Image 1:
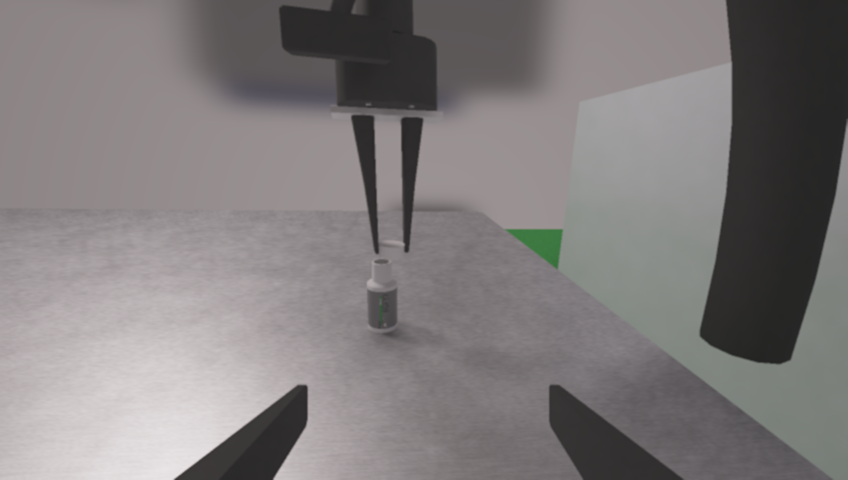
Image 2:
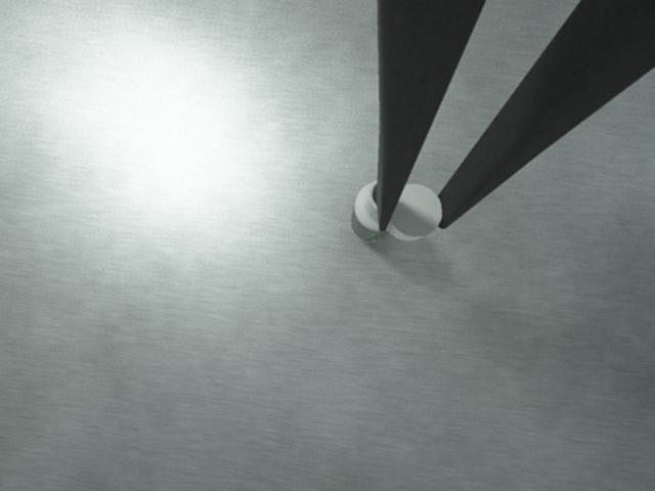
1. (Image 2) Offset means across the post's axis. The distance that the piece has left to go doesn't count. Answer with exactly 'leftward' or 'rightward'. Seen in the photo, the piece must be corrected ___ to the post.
leftward
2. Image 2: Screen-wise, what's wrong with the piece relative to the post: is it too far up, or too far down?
It's too far down on the screen.
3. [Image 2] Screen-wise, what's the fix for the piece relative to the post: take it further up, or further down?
Take it further up on the screen.
